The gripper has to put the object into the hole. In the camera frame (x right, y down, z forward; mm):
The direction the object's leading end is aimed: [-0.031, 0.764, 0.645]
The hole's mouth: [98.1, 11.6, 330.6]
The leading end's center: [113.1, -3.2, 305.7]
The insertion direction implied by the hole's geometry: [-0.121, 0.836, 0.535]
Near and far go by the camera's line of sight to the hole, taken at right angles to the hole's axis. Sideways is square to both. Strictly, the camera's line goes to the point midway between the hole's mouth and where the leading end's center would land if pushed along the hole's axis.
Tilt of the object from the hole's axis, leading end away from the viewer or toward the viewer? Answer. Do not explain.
Away
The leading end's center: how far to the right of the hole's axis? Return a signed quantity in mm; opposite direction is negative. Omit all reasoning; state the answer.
16
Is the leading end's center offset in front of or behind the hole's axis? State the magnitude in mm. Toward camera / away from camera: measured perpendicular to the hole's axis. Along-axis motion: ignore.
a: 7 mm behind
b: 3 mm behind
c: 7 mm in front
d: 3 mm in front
c
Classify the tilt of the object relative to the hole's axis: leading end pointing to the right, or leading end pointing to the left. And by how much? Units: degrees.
Right, 1 deg
